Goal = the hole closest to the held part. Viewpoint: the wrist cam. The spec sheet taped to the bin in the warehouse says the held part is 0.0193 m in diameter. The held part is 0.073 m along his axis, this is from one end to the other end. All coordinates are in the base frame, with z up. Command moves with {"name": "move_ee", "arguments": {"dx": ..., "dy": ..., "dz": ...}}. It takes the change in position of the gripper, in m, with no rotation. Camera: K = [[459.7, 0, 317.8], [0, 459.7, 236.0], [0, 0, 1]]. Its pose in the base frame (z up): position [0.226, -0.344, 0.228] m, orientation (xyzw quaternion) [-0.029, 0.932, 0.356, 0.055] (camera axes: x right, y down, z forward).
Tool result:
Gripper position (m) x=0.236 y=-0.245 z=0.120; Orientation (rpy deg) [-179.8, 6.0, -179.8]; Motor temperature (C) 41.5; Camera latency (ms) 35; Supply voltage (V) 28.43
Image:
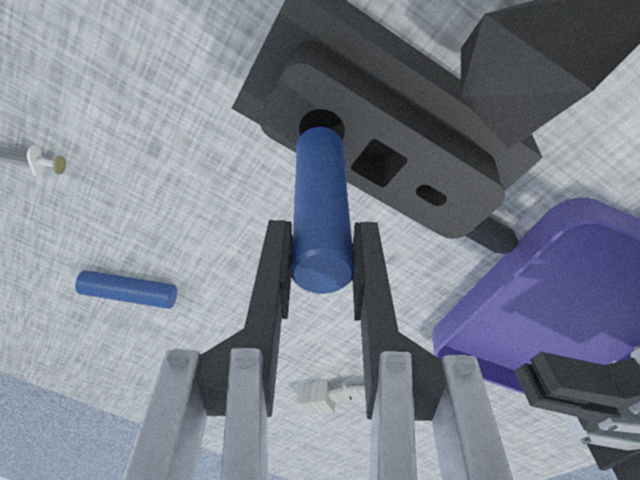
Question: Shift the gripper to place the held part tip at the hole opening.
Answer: {"name": "move_ee", "arguments": {"dx": 0.000, "dy": -0.004, "dz": -0.007}}
